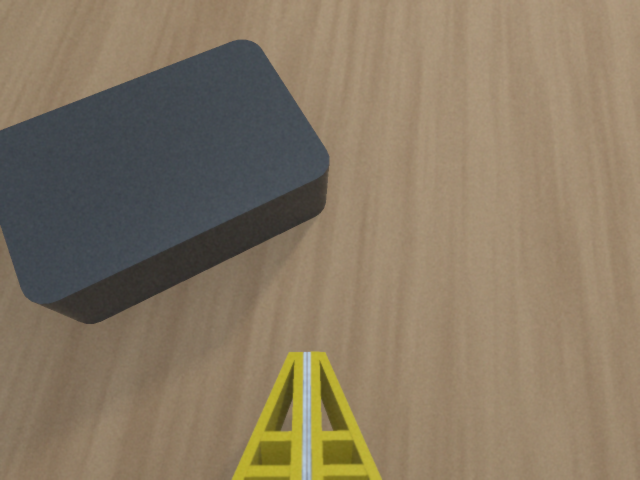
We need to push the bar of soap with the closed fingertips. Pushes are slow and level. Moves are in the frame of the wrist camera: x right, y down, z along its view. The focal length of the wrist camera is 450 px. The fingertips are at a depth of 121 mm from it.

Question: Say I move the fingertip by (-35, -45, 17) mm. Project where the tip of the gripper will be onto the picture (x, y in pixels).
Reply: (194, 206)

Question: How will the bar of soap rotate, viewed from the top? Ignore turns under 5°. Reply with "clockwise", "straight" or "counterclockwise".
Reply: straight
